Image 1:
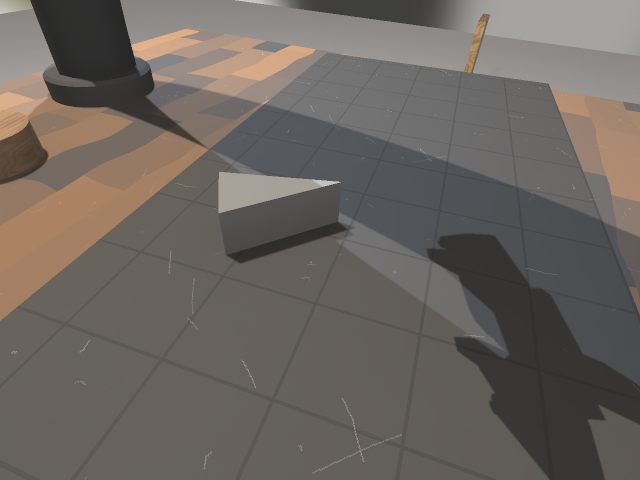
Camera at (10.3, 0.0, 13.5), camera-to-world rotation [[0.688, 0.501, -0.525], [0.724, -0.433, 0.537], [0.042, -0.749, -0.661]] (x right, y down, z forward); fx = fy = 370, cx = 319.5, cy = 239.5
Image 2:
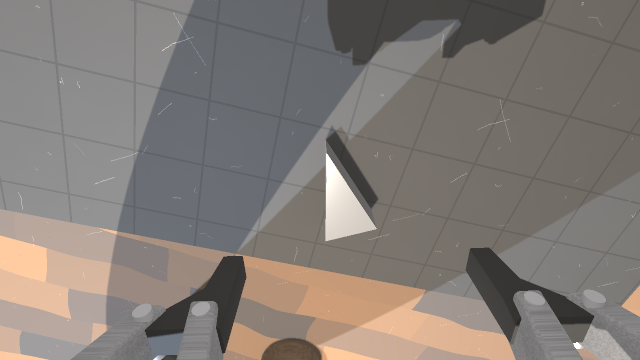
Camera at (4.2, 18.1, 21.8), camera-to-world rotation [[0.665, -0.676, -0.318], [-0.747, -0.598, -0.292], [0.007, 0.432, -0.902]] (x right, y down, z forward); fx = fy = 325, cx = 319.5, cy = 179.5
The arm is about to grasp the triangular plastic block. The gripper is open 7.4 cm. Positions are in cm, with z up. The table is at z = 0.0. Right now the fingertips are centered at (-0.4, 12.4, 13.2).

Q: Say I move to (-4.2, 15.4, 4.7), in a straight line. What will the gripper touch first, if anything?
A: Nothing
